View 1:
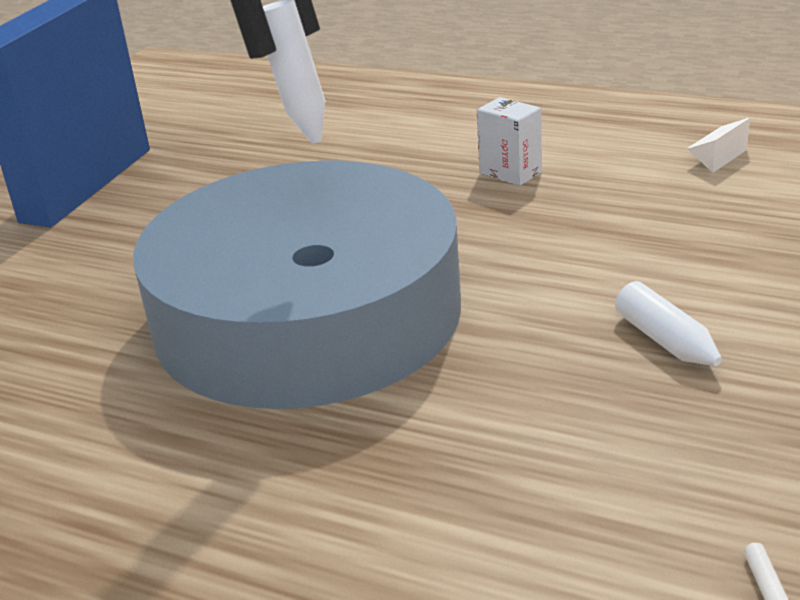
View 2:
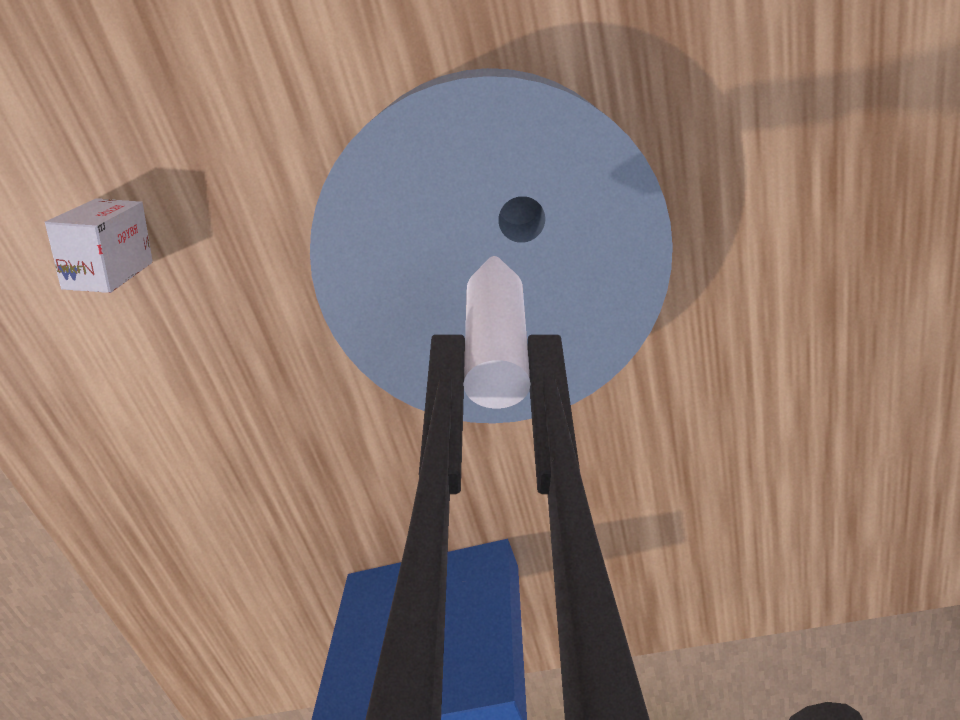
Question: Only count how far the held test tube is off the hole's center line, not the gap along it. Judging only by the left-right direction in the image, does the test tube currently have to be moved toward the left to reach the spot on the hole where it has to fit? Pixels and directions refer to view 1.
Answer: Yes
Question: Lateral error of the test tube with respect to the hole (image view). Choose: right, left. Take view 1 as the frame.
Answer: Right
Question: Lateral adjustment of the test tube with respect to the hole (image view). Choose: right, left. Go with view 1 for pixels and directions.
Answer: Left
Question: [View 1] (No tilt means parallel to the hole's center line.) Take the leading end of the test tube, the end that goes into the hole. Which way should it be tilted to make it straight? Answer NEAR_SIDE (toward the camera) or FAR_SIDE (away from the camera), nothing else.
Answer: FAR_SIDE
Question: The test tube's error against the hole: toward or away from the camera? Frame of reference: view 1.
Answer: Away
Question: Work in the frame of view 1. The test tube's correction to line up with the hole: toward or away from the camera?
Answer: Toward
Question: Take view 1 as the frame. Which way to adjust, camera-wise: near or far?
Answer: Near.
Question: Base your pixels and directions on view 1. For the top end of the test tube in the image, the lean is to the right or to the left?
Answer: left
